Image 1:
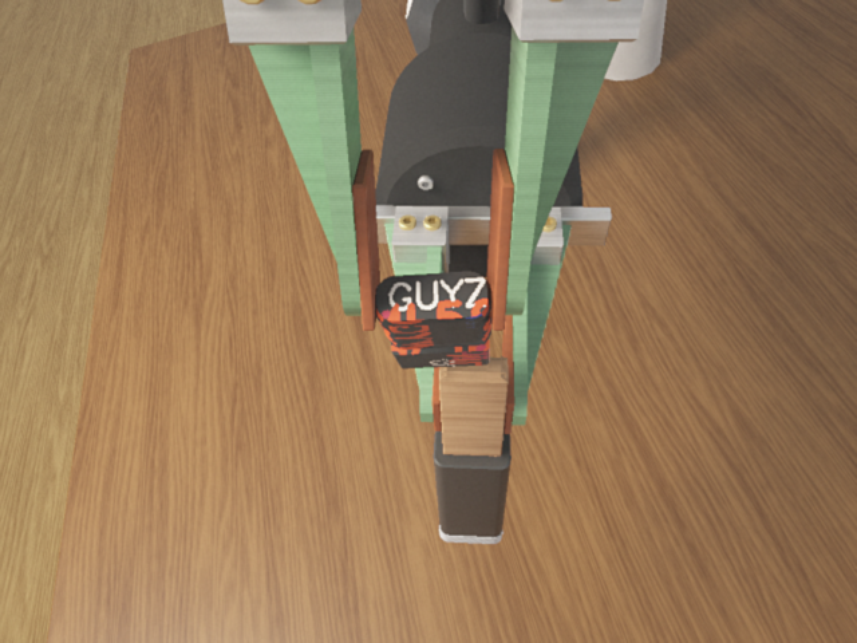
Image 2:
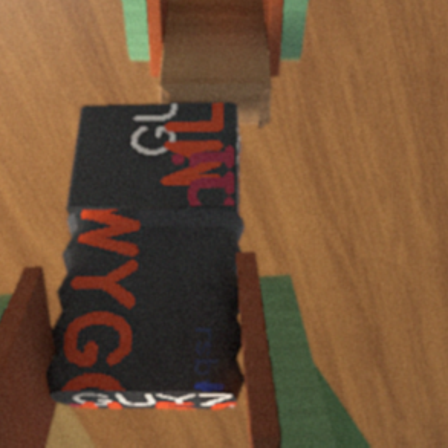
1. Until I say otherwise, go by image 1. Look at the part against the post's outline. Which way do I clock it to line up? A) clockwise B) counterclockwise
A

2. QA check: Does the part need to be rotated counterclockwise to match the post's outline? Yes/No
No

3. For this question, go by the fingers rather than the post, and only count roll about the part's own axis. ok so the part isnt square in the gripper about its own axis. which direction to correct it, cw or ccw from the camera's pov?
cw

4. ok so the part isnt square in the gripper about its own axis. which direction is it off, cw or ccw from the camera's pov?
ccw

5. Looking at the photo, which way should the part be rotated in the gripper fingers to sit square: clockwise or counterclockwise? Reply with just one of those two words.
clockwise

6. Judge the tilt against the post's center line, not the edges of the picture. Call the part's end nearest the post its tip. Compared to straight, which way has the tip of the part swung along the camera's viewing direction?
Away from the camera

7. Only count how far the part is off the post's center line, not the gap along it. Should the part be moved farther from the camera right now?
No

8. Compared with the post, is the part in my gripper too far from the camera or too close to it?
It's too far from the camera.

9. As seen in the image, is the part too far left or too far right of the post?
Too far left

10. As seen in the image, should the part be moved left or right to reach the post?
Right

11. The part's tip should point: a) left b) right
a

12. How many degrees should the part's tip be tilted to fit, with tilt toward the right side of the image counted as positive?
-2°

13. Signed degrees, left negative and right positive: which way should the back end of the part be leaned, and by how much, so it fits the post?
+2°
